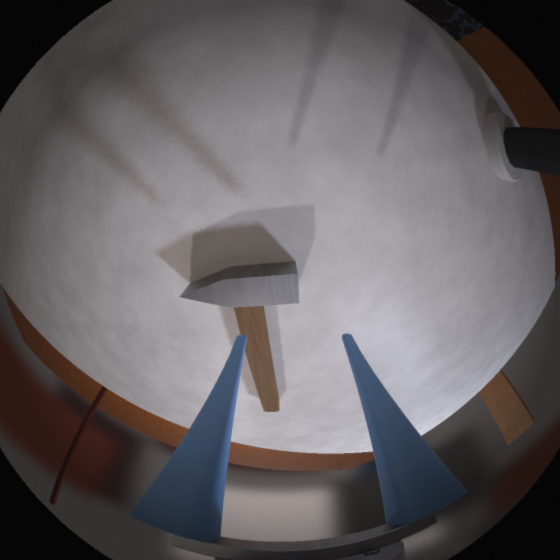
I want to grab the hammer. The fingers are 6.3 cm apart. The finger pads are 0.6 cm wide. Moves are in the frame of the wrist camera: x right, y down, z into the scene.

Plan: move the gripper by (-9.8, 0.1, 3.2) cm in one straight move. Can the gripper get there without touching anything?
Yes

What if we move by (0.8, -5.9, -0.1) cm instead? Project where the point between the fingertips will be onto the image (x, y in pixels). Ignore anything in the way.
(308, 246)

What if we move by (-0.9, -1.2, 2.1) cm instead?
(281, 315)

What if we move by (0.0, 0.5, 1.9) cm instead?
(292, 336)

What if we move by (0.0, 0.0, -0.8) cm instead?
(296, 341)

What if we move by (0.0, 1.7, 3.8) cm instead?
(291, 344)

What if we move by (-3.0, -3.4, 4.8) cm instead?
(256, 284)

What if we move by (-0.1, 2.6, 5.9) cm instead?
(289, 346)

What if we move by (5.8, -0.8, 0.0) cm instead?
(377, 323)
